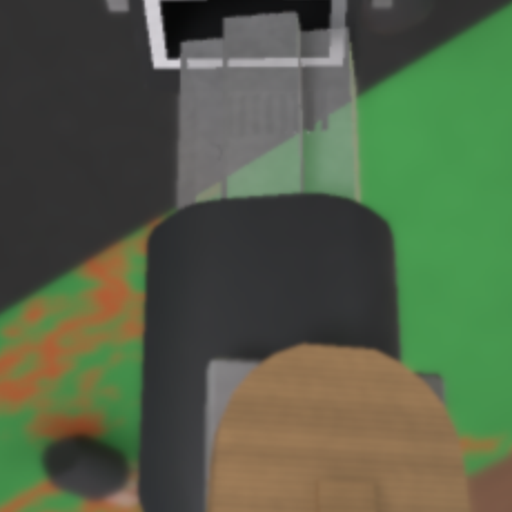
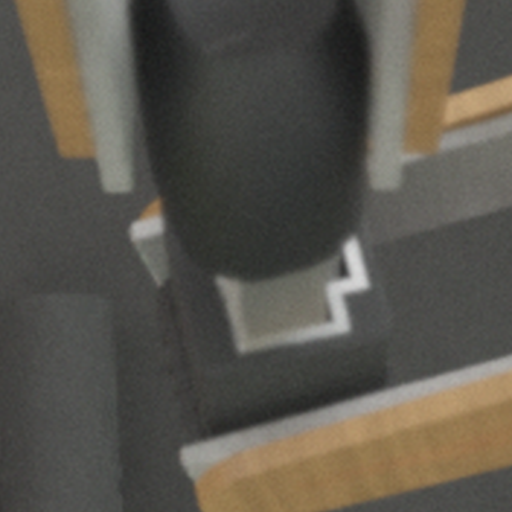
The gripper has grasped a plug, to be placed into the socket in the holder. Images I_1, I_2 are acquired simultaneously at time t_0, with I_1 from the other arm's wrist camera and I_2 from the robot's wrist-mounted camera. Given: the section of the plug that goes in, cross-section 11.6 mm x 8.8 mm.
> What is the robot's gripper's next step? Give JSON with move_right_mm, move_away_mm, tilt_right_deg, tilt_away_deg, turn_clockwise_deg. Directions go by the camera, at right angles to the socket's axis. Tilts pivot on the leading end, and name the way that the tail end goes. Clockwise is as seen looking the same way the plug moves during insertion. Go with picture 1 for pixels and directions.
{"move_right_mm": -1.7, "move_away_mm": -1.4, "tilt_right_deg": 0, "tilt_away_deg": 0, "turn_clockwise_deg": 6}
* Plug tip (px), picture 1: [270, 61]
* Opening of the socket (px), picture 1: [246, 28]
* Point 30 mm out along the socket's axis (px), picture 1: [247, 423]
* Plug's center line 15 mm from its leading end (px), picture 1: [272, 245]
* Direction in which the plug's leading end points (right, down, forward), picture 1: [-0.02, -0.88, 0.48]
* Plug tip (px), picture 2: [260, 275]
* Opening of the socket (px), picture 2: [274, 263]
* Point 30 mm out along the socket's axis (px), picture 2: [268, 47]
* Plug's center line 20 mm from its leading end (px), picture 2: [254, 141]
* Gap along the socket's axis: 1.8 mm
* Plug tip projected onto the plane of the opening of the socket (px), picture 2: [261, 285]
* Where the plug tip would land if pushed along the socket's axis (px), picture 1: [270, 41]

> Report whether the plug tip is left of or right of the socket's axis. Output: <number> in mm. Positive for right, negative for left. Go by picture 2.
-1.1

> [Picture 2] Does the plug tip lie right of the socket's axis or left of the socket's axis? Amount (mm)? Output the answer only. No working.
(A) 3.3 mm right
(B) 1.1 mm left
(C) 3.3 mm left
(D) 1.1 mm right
B
